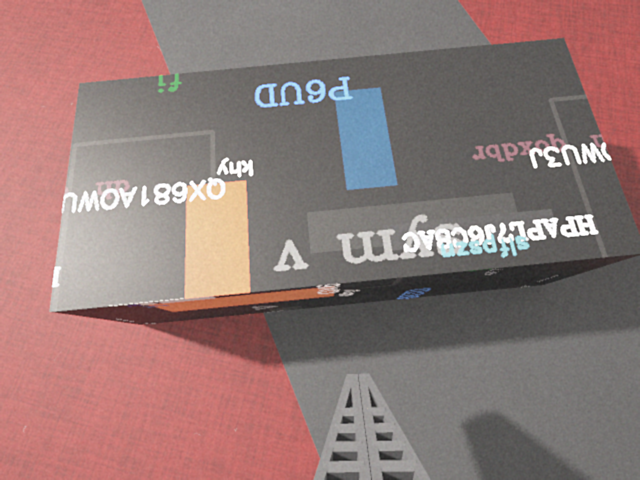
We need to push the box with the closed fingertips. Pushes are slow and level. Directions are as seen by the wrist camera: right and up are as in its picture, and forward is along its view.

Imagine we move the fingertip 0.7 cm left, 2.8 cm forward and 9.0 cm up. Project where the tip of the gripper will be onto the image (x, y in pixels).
[333, 148]

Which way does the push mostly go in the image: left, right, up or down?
up

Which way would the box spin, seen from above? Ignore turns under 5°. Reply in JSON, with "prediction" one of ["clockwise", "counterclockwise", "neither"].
{"prediction": "neither"}
